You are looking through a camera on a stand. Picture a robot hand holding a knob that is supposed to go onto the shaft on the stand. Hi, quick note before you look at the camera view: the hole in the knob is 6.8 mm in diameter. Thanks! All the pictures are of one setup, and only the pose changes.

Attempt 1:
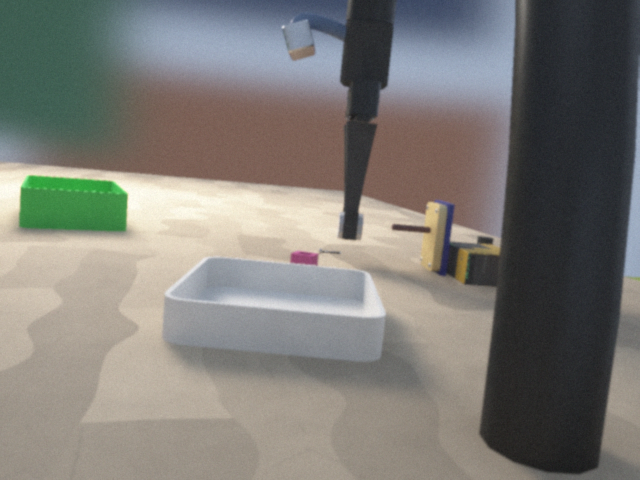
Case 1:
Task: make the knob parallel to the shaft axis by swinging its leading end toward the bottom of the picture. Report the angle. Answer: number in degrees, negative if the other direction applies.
0
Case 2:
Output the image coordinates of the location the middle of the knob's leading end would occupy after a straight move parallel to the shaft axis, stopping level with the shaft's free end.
[391, 229]
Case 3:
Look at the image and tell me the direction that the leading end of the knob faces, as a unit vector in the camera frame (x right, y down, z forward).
[1.00, 0.09, 0.02]

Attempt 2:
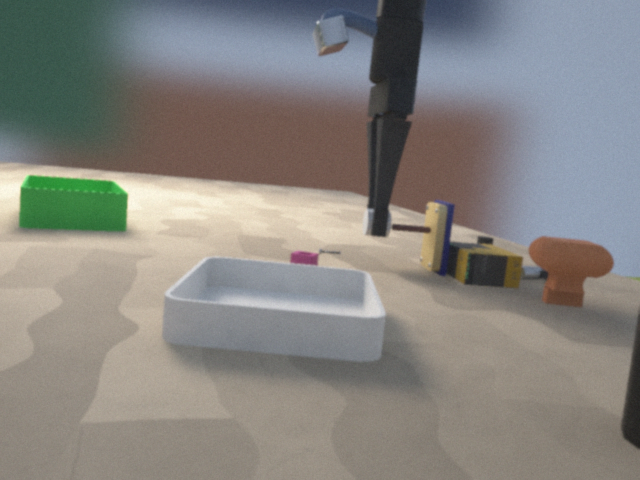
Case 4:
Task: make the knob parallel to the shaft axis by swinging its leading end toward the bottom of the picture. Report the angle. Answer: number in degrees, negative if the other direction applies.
0
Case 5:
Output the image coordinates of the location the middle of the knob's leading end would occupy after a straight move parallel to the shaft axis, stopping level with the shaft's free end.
[391, 224]
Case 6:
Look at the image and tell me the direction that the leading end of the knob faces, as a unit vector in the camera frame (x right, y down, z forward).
[0.99, 0.09, 0.12]

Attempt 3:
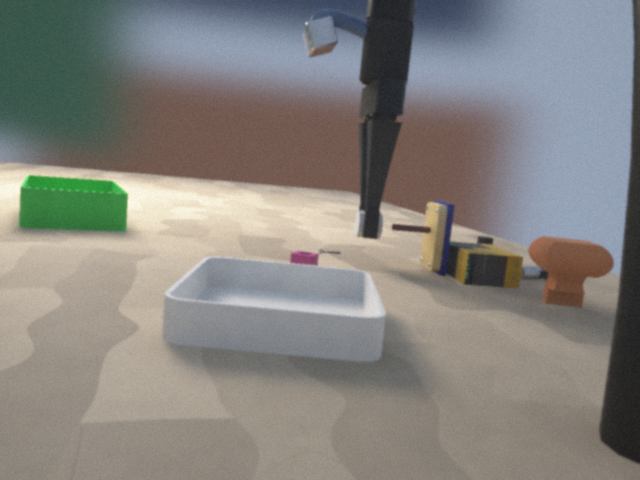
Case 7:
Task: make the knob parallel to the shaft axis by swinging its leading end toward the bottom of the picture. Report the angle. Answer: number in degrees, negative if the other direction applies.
0
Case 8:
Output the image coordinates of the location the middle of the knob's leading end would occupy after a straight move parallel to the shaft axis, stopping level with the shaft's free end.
[392, 226]
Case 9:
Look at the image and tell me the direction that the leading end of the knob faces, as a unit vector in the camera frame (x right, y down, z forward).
[0.99, 0.08, 0.11]

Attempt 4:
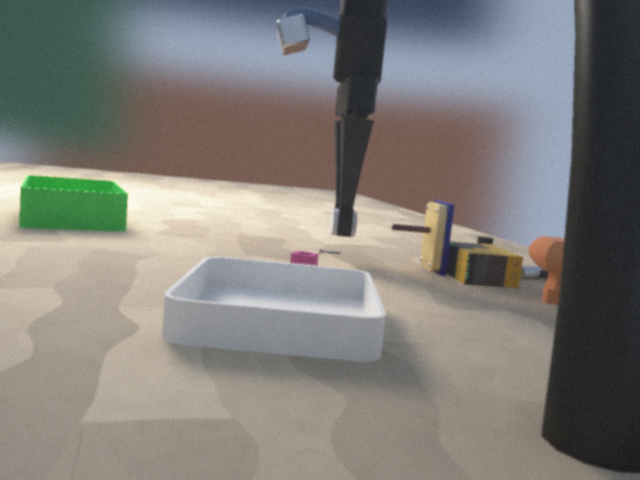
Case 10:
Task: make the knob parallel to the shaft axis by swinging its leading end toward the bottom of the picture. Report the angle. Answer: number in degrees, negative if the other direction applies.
0
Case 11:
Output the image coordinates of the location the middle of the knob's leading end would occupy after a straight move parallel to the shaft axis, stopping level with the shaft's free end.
[391, 227]
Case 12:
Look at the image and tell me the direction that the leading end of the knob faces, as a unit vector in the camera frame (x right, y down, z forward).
[0.99, 0.08, 0.11]

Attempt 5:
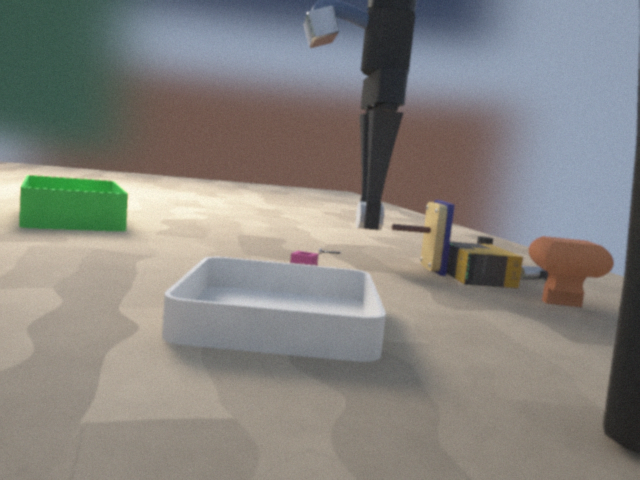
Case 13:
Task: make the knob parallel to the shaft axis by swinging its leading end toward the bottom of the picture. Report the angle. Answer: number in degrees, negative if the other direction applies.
0
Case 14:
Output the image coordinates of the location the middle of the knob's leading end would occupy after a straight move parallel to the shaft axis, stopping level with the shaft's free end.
[393, 218]
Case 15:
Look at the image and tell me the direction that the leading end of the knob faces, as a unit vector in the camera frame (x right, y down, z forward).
[0.99, 0.08, 0.11]

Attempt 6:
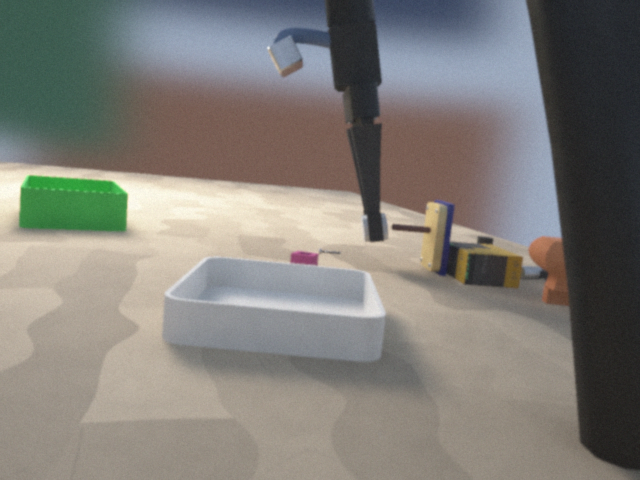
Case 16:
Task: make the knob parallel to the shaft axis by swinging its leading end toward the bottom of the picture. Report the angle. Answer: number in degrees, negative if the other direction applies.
+12
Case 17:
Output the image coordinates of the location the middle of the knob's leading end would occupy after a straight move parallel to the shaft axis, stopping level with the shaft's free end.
[392, 226]
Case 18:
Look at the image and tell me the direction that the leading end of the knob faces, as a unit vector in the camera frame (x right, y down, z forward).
[0.99, -0.12, 0.01]

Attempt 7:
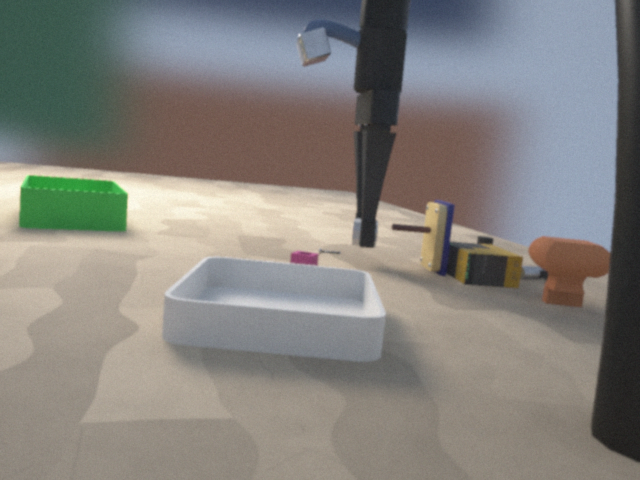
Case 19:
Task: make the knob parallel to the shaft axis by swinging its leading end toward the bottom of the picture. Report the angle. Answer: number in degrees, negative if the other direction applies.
-1
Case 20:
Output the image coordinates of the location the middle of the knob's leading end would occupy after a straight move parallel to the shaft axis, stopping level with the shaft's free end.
[391, 235]
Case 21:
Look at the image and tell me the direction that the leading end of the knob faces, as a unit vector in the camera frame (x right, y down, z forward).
[0.98, 0.11, -0.13]

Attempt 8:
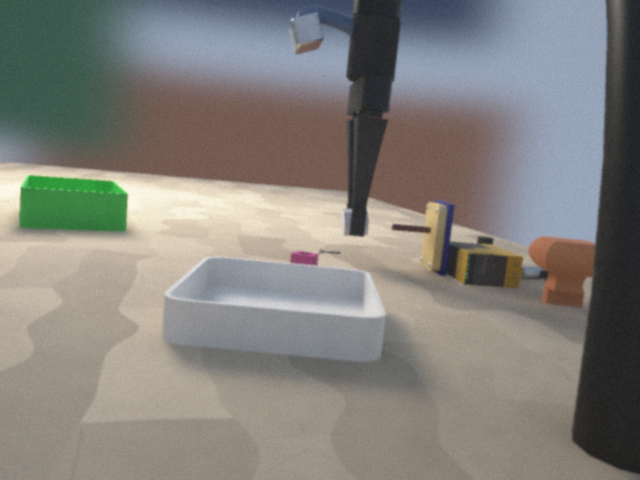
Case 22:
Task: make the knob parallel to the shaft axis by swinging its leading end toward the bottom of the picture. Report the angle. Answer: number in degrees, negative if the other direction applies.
+6
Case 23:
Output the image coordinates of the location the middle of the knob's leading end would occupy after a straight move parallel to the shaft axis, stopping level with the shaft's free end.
[392, 224]
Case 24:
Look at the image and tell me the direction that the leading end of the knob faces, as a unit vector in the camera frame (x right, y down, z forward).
[0.99, -0.02, 0.10]
